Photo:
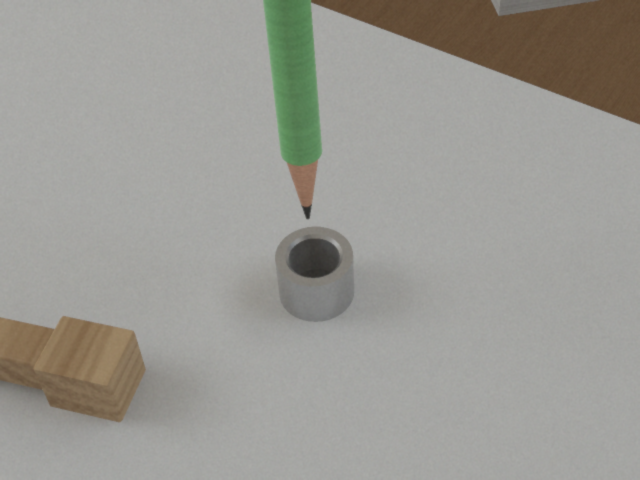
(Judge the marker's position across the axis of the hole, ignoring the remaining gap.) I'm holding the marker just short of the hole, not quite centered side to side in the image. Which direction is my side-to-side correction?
Rightward.

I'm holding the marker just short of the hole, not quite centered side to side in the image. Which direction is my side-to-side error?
Leftward.

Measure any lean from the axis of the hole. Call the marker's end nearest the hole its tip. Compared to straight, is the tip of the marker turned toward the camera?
Yes

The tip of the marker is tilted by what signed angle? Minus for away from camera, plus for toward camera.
+2°
